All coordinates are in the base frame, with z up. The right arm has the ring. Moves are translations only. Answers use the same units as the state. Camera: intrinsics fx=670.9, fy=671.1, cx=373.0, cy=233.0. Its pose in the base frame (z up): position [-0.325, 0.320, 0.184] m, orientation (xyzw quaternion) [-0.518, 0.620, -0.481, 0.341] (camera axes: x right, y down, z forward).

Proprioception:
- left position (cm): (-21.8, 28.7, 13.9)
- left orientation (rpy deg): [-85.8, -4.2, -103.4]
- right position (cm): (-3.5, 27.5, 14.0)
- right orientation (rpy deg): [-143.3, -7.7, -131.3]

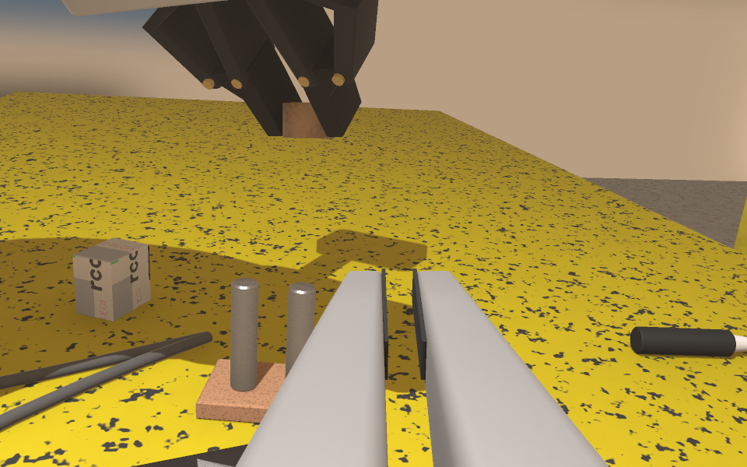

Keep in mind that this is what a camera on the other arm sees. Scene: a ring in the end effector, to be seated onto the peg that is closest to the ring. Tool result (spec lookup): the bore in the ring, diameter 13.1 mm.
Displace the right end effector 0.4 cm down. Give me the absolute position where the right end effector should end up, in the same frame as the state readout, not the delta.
(-3.5, 27.5, 13.6)
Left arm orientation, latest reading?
[-85.8, -4.2, -103.4]
